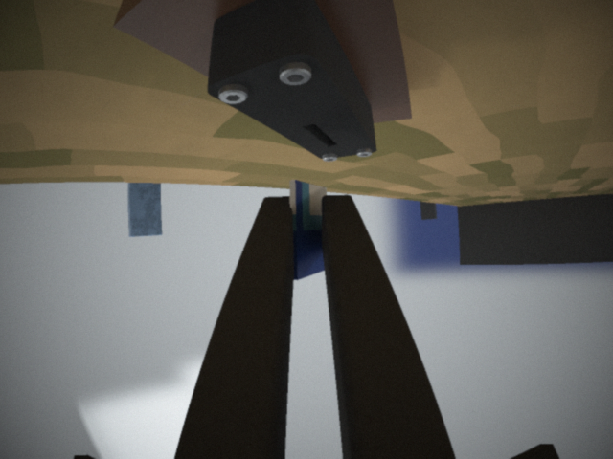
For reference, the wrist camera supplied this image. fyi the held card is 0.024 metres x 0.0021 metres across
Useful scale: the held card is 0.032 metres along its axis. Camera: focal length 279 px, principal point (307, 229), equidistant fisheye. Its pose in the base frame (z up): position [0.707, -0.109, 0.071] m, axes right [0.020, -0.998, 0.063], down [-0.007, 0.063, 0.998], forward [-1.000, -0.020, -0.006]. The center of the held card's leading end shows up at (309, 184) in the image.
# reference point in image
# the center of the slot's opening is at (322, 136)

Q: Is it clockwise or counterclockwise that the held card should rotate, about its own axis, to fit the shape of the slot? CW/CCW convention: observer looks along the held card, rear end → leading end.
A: clockwise
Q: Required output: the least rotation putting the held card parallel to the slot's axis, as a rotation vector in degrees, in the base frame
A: [2, 1, 0]
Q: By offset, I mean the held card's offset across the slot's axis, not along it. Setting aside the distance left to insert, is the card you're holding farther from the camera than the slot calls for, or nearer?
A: Farther
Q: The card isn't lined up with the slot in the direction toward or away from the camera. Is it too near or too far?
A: Too far
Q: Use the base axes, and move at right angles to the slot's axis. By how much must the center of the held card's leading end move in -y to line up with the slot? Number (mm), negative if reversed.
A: 5
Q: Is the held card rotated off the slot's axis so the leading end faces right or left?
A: right
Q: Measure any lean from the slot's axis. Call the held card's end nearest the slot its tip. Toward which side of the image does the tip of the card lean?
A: Right
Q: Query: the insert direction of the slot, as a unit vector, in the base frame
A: [0.00, 0.00, -1.00]
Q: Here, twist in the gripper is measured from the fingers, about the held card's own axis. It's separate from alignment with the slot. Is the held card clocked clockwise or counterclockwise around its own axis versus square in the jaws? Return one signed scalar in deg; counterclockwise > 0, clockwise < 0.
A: 28
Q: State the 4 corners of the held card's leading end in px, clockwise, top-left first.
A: (289, 180), (295, 179), (326, 187), (321, 188)
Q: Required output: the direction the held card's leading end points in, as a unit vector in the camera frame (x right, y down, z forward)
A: [-0.02, -1.00, -0.01]
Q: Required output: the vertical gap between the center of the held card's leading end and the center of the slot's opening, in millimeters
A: 17
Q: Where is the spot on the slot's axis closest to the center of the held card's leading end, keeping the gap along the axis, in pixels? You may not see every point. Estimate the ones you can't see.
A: (325, 182)
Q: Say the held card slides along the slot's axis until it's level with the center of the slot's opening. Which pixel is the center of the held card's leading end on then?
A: (307, 139)
